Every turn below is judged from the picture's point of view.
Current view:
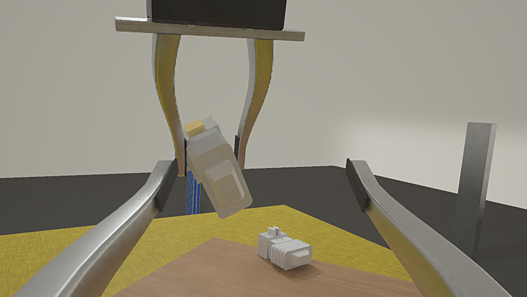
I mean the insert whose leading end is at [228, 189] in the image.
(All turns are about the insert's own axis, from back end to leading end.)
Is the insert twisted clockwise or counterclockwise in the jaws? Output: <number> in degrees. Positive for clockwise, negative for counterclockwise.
-24
